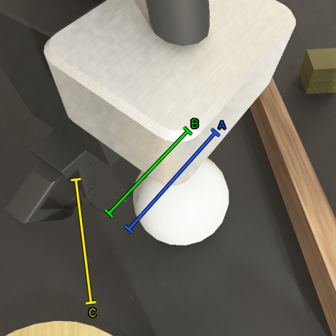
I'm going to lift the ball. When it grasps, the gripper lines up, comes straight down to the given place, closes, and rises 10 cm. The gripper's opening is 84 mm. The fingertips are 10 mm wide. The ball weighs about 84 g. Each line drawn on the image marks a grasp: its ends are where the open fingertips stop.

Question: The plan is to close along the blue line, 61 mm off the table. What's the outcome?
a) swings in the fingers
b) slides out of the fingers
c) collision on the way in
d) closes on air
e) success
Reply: b
